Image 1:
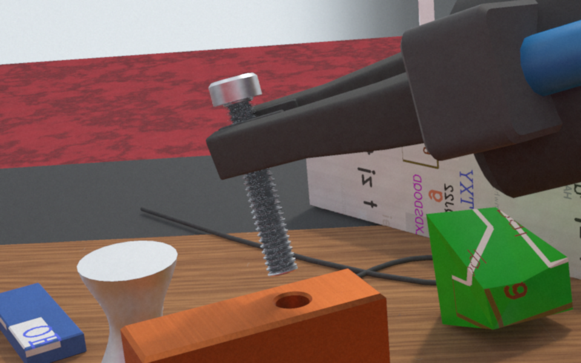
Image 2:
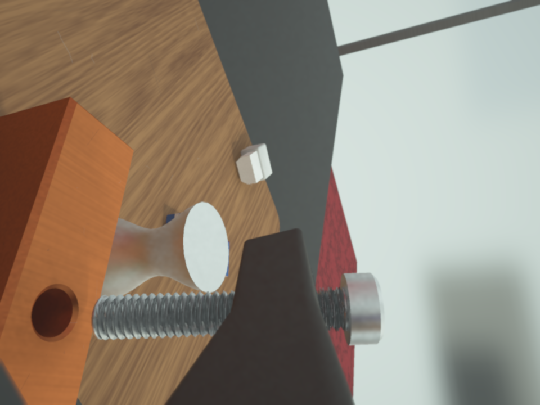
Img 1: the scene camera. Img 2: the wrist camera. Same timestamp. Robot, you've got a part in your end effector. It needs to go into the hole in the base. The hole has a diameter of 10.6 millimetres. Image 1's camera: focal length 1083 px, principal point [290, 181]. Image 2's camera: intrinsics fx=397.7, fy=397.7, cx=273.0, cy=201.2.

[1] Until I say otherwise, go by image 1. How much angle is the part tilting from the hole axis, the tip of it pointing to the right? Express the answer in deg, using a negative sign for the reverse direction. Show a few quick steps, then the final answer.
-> Tip at [283, 272]
50 mm back along its center line: [242, 117]
If it were straight, that would be at [268, 118]
The difference has a component of 27.2 px to the left
At about 3.3 px/mm, that's 27.2 / 3.3 = 8.2 mm
Its tail end leans asin(8.2 / 50) = 9° that way, so its tip points to the right
=> +9

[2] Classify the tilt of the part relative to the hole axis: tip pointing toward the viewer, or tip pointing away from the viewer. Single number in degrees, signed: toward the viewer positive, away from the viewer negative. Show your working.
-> If it were straight, the part would be seen about 66° from end-on
It's seen about 82° from end-on
Its tail end leans 82 - 66 = 16° away from the viewer, so its tip points toward the viewer
=> +16

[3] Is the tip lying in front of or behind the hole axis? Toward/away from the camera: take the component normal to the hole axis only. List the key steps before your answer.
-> Image 1: tip at [283, 272], hole at [292, 299]
Image 2: tip at [100, 317], hole at [56, 312]
Let g be the gap along the axis, d the offset away from image 1's camera, and s the offset to the right in image 1
s ≈ -2.1 mm
In image 1 it looks 8.7 mm out along the axis: 0.9 g + 0.43 d = 8.7
In image 2 it looks 1.7 mm across the axis (down is positive): 0.57 d + 0.82 s = 1.7
Solving: g = 6.8 mm, d = 6.0 mm
=> Behind
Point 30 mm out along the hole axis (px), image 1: [284, 209]
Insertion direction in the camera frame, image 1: [0.08, 0.94, 0.33]
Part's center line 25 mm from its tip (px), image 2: [210, 313]
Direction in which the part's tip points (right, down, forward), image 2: [-1.00, 0.04, 0.03]
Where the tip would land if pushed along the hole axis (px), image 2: [77, 318]
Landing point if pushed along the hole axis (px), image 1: [285, 292]
